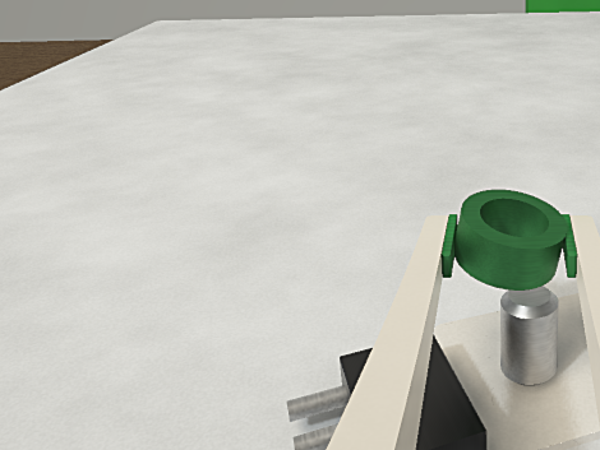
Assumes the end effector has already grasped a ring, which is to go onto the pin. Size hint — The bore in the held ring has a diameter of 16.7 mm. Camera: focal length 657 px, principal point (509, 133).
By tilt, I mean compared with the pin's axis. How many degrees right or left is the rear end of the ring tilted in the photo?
11° right.
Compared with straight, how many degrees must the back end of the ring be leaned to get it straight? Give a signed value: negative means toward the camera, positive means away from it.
+5°
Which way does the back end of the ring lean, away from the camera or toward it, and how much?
Toward the camera, 5 degrees.
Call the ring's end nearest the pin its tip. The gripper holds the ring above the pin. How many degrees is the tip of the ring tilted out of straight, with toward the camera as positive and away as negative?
-5°
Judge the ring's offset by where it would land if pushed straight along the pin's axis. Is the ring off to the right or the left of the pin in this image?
The left
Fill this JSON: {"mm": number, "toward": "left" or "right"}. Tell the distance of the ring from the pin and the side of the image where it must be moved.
{"mm": 6.0, "toward": "right"}
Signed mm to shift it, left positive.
-6.0 mm
